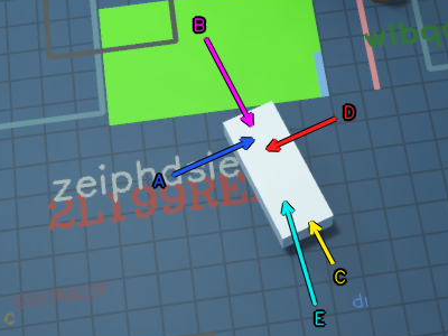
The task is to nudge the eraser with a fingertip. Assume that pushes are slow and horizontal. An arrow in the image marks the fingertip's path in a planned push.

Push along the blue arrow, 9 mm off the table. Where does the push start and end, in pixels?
From (174, 174) to (251, 140)

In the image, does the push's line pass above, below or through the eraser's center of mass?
Above it

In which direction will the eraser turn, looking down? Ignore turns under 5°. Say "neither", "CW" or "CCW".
CW
